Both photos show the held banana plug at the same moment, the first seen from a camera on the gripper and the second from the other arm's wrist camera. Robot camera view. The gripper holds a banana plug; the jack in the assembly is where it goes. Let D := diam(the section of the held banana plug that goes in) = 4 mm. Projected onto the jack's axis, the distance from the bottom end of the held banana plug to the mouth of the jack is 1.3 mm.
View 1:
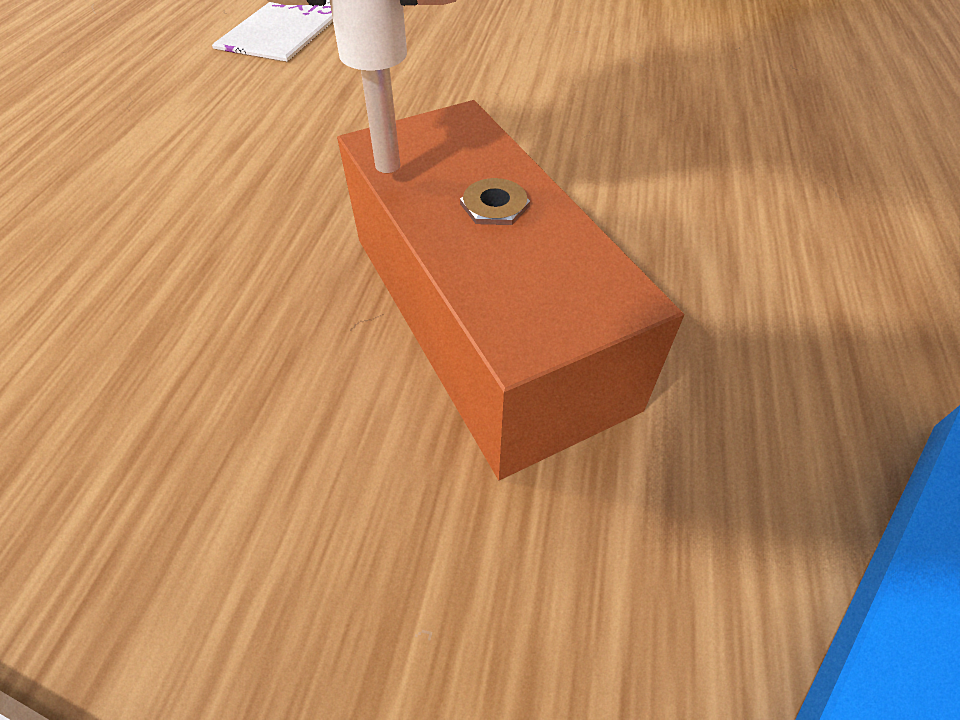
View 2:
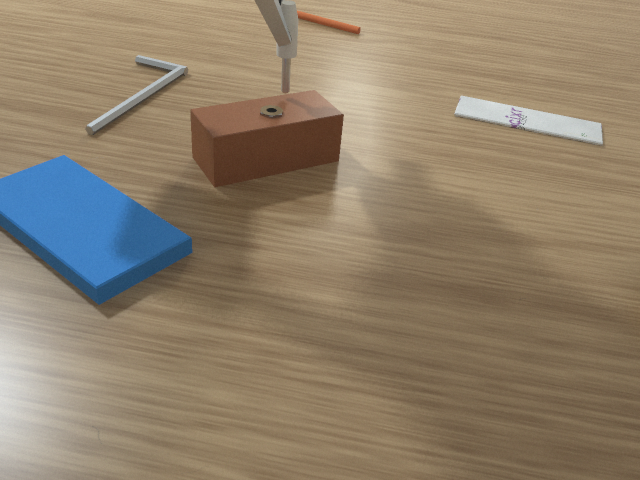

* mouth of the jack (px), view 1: [495, 197]
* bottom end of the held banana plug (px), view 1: [388, 168]
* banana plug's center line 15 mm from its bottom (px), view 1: [376, 75]
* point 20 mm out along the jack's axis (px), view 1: [498, 68]
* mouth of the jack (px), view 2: [271, 110]
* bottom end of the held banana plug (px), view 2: [285, 92]
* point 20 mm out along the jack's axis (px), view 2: [273, 67]
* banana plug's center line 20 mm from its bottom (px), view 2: [286, 50]
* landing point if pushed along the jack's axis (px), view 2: [285, 94]
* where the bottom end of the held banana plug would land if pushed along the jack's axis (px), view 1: [389, 175]
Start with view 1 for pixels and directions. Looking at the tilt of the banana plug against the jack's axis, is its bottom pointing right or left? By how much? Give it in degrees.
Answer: 1° left
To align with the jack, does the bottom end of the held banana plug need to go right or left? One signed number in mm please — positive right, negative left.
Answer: +17
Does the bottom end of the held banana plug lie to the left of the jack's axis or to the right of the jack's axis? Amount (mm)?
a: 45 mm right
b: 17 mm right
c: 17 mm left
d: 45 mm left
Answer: c
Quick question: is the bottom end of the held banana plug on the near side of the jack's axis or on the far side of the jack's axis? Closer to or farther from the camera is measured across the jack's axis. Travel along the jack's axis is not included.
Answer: far side
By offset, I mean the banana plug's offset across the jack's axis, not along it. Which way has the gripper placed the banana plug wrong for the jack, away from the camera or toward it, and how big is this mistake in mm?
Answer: Away from the camera, 7 mm.
